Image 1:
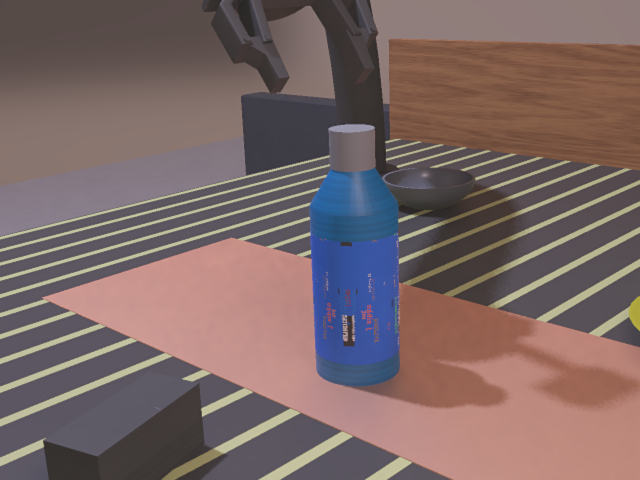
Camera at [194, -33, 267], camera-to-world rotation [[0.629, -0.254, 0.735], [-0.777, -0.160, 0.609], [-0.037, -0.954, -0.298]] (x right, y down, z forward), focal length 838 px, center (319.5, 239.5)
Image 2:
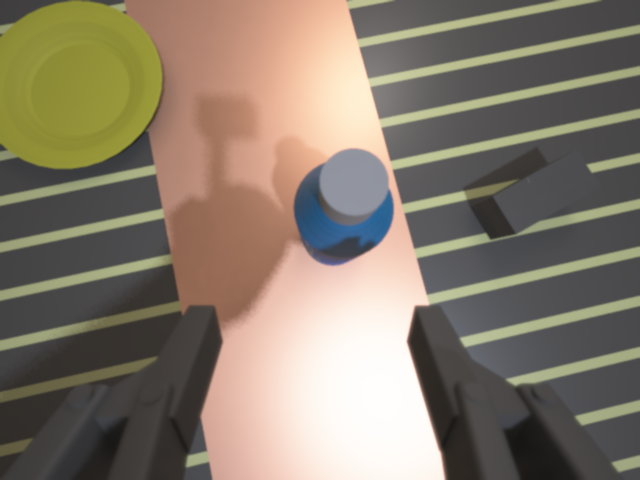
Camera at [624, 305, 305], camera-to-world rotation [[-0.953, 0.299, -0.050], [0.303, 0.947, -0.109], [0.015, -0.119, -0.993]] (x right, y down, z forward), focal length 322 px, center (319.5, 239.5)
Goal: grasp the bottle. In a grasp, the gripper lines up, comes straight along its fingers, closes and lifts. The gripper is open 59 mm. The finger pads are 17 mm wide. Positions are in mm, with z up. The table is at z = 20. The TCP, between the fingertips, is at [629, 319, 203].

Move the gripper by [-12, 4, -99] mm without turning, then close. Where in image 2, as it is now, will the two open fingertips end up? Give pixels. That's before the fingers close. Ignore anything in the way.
[288, 301] and [383, 301]

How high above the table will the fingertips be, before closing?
84 mm

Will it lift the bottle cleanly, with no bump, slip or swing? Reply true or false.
false

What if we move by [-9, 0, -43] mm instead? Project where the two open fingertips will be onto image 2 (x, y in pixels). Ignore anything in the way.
[267, 304] and [400, 304]
